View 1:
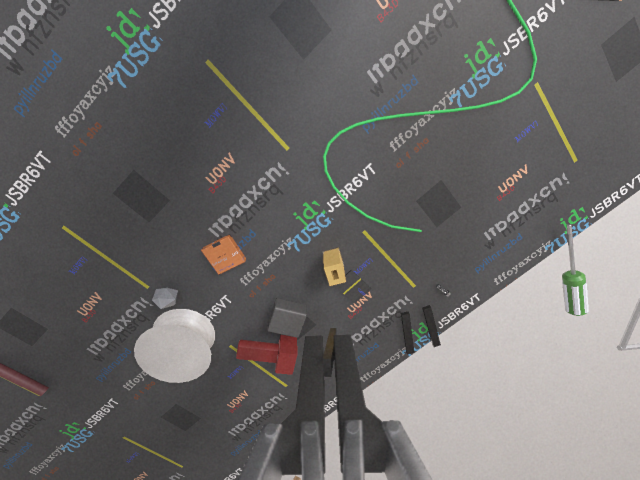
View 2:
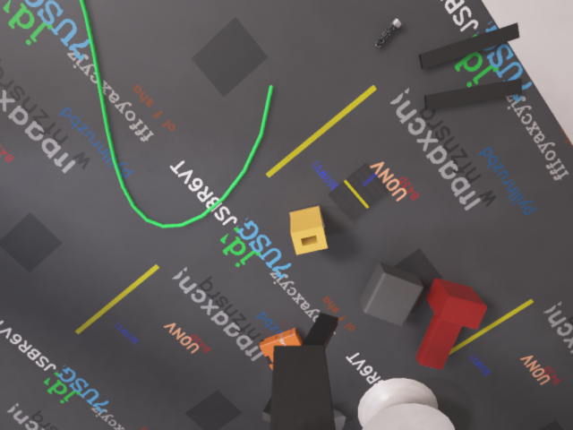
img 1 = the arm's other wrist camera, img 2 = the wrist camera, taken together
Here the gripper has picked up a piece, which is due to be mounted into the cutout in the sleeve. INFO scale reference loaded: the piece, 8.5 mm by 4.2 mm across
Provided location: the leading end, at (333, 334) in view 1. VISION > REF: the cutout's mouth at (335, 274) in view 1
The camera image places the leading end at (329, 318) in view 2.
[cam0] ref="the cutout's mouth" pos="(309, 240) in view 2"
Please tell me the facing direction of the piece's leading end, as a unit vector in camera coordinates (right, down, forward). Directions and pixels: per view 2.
[0.42, -0.43, 0.80]
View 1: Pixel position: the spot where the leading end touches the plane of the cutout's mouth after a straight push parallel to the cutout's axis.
(330, 280)
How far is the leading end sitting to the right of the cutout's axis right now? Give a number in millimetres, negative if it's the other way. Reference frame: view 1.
-4.7
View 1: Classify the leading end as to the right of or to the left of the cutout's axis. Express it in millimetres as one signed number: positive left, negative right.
4.7
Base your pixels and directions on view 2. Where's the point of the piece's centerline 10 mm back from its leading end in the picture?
(321, 332)
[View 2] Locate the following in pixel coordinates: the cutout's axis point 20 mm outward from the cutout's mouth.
(311, 256)
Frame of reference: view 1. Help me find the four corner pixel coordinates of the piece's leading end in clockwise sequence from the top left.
(330, 328), (336, 328), (336, 340), (330, 340)
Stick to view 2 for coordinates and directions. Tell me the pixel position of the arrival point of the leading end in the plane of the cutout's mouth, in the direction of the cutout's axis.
(318, 247)
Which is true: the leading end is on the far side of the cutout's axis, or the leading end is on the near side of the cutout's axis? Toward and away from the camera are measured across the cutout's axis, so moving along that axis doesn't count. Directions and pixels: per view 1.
far side
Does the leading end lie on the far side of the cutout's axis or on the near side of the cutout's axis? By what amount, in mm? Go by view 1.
5.4 mm to the far side
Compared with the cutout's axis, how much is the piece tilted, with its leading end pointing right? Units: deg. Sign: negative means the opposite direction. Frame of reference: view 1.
4
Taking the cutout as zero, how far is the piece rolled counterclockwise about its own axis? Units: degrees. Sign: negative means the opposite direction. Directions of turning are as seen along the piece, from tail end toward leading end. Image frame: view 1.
-14
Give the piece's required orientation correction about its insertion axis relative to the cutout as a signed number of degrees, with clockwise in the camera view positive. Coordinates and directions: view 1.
-14°
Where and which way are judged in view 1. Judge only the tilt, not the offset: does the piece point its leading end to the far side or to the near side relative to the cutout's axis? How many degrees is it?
25° to the far side
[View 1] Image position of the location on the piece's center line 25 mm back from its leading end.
(331, 346)
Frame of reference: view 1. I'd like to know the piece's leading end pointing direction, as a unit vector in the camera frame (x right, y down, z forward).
[0.10, 0.04, 0.99]
